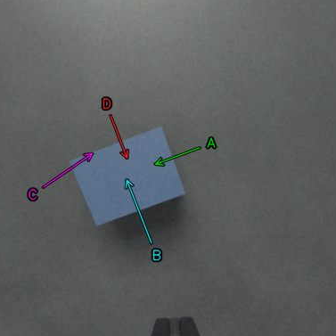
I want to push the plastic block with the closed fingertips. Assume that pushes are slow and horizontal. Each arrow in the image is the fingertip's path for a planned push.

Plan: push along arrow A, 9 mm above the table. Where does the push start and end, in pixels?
From [199, 147] to [155, 164]

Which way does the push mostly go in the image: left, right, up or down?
left

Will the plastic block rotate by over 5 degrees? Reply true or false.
false
